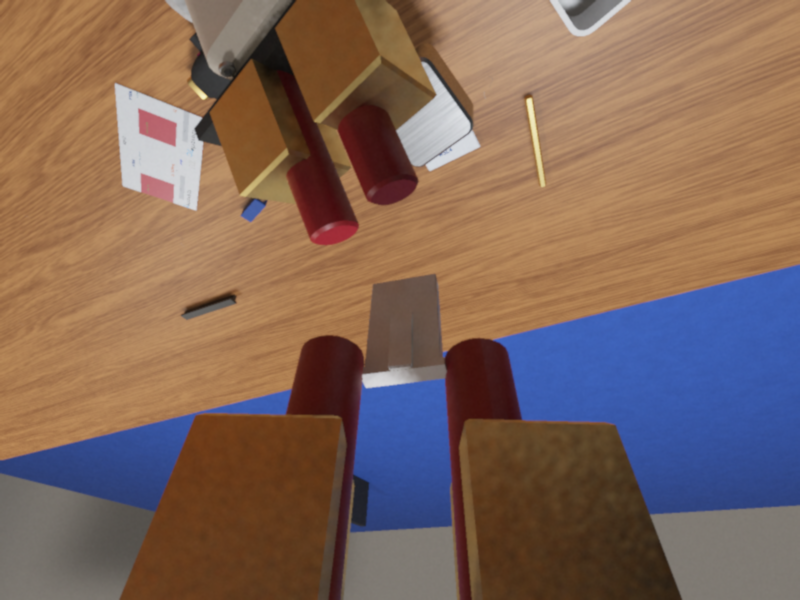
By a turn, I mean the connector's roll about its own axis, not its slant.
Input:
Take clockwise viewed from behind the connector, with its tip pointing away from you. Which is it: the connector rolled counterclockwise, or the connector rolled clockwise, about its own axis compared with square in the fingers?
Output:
counterclockwise
